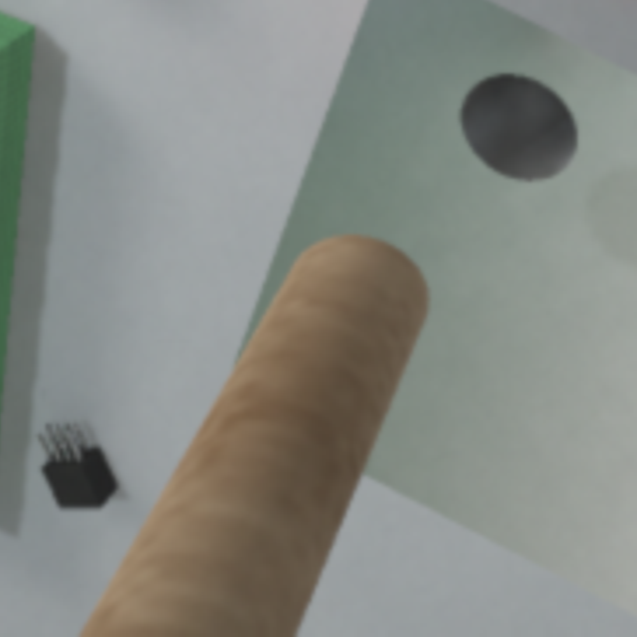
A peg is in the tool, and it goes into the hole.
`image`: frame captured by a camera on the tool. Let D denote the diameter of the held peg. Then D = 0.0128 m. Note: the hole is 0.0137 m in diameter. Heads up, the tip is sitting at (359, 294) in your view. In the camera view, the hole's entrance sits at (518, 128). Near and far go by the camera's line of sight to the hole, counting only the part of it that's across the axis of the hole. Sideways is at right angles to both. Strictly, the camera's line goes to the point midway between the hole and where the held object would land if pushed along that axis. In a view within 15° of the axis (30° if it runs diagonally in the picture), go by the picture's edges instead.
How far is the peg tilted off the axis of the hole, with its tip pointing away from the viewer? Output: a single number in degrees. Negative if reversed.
7

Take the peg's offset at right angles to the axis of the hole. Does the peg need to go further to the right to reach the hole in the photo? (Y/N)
Y

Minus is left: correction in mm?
3.4 mm

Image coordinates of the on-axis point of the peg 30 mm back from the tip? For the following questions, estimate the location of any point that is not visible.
(218, 580)

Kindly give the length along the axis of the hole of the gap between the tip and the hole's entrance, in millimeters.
28.8 mm

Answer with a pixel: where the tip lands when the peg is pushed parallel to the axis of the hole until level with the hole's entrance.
(487, 119)

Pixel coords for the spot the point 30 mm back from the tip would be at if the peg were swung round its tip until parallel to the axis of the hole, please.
(147, 583)
